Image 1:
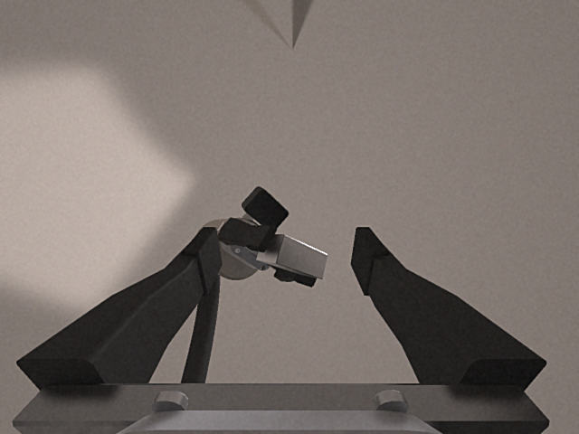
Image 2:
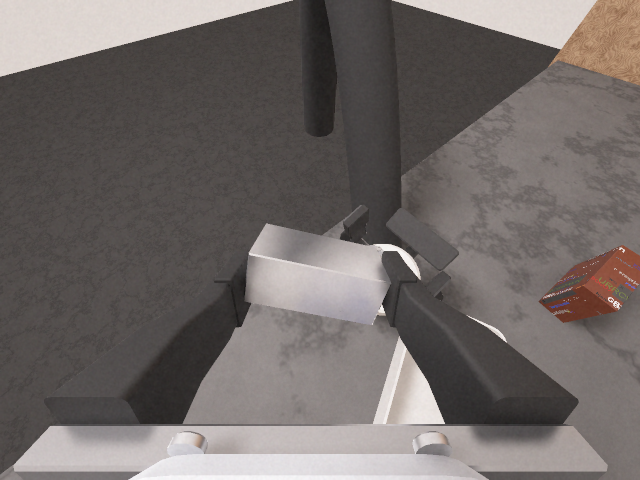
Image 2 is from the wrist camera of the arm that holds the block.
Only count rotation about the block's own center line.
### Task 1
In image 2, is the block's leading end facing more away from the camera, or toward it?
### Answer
away
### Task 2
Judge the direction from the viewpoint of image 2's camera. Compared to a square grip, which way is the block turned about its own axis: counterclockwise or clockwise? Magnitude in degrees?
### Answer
clockwise, 13°
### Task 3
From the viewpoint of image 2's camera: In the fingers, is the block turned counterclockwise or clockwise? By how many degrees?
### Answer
clockwise, 13°
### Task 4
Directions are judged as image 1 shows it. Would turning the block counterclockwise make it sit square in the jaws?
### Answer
no
